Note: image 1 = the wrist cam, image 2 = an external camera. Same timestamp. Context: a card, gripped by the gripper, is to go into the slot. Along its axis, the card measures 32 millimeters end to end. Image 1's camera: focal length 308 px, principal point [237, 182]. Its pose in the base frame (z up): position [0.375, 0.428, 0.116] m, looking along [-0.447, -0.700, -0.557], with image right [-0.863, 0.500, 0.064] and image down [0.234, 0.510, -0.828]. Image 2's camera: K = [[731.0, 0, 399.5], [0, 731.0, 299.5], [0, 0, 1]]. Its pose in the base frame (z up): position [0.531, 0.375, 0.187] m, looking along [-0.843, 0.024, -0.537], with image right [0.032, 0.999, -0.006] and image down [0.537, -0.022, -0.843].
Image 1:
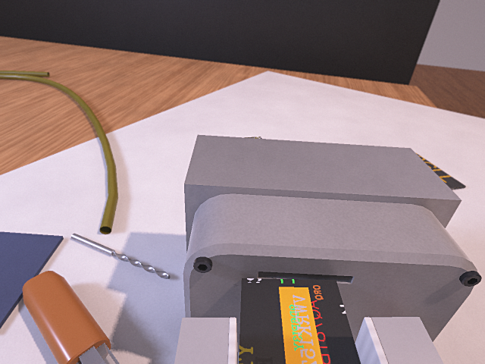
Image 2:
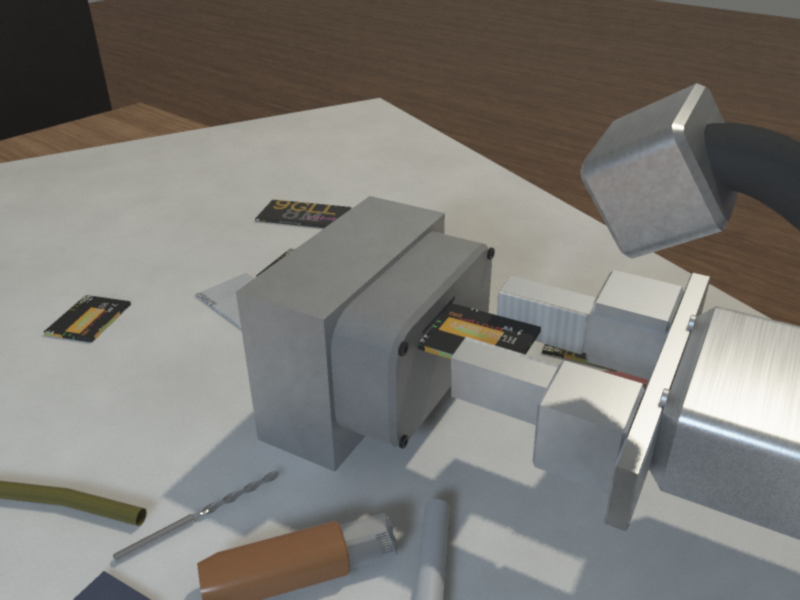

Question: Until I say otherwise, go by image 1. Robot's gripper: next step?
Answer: Swing the card's rear end 3° away from the viewer, pivoting on its leading end. Roll it 5° clockwise, as seen from its rear end. Shift the card 4.5 mm to the right. Then guide it straight in.
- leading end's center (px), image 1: [288, 281]
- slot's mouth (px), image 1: [305, 277]
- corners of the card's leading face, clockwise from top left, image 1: [241, 277], [336, 279], [334, 284], [241, 283]
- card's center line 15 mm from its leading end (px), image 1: [295, 336]
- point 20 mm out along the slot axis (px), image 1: [322, 357]
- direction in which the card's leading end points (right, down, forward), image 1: [0.04, -0.52, 0.85]
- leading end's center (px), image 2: [435, 325]
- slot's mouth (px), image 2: [439, 315]
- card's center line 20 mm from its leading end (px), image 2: [491, 341]
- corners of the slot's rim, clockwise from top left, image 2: [455, 295], [455, 301], [422, 337], [422, 331]
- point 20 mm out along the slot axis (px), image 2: [495, 332]
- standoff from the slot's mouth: 0.5 mm
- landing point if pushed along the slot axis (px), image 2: [433, 324]
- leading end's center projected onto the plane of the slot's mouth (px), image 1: [287, 279]
